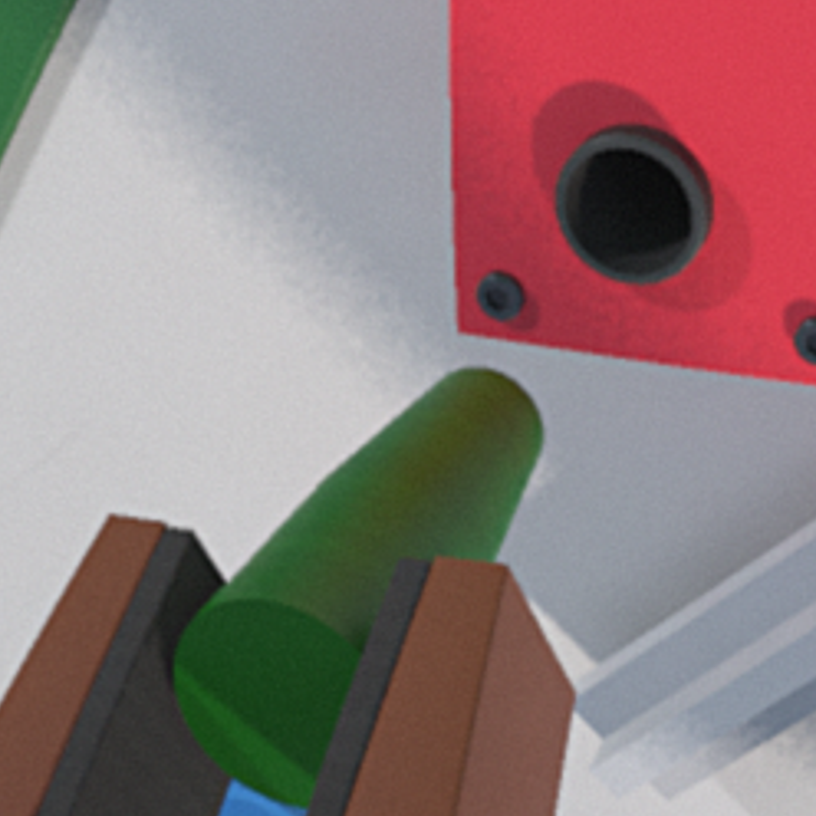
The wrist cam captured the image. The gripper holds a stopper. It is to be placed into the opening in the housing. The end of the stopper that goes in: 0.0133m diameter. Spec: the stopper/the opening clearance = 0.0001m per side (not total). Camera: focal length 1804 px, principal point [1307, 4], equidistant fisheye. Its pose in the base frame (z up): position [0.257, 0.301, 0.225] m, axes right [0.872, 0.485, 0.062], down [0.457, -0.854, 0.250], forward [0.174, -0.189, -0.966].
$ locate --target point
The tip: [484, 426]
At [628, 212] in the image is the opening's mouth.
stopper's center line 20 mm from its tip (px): [404, 534]
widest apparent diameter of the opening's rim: 137 px
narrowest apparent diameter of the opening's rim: 119 px
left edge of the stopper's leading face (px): [425, 425]
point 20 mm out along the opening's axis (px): [564, 292]
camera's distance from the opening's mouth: 18.1 cm
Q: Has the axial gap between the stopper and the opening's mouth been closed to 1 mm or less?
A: no
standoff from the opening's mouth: 41.9 mm
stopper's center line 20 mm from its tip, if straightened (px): [388, 557]
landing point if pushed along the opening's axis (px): [630, 231]
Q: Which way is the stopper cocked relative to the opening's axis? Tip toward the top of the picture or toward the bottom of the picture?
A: down
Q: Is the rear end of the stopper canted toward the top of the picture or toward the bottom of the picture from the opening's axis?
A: up
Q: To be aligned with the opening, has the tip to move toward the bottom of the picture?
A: no
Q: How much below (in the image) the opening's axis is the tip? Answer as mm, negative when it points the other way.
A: 2.0
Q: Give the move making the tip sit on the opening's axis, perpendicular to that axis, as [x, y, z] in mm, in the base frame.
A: [-1.0, 1.7, 0.0]
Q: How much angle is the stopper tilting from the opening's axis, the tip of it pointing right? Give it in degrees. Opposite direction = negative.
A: -4.7
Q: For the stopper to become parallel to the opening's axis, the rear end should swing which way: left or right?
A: left
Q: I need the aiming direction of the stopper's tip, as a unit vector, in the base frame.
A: [-0.03, -0.12, -0.99]
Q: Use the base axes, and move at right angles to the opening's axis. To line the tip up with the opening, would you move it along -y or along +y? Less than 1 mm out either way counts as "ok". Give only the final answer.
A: +y
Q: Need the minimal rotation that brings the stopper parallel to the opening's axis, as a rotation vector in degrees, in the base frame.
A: [7, -1, 0]
